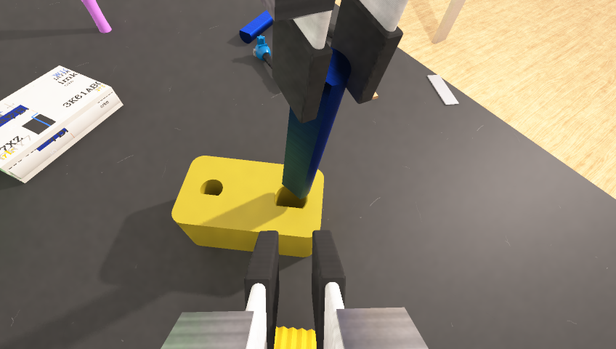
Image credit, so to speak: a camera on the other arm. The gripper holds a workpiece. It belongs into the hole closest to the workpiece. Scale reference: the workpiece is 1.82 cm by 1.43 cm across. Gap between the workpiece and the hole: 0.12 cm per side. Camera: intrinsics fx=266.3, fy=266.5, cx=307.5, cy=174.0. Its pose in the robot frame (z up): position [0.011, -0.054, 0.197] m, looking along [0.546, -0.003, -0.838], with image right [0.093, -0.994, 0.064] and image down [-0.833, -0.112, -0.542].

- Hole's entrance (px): (290, 197)
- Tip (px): (296, 185)
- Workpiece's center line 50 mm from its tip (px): (306, 140)
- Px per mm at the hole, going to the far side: 1.4
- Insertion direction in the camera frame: [-0.06, 0.54, 0.84]
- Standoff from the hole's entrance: 11.8 mm
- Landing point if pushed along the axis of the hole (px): (295, 195)

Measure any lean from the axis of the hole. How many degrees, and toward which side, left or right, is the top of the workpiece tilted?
4 degrees, right

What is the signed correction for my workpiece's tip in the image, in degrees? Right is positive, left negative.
4°

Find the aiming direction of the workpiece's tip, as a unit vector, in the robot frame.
[0.09, 0.08, -0.99]

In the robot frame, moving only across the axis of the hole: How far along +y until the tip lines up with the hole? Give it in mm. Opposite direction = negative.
3.0

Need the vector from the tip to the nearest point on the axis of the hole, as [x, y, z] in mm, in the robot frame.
[-2.4, 3.0, 0.0]

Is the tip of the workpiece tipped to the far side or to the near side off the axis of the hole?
Far side

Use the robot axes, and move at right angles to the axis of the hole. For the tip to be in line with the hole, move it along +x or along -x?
-x

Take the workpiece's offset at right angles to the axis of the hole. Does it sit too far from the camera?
Yes.

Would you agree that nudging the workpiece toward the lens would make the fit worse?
No

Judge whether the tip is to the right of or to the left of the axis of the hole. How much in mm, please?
Right, 3.2 mm

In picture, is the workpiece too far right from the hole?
Yes

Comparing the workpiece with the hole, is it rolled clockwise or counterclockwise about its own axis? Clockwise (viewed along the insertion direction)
Clockwise

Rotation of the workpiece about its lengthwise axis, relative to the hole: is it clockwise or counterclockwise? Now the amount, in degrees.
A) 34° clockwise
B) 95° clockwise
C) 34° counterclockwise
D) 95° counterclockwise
A
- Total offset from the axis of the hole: 3.9 mm
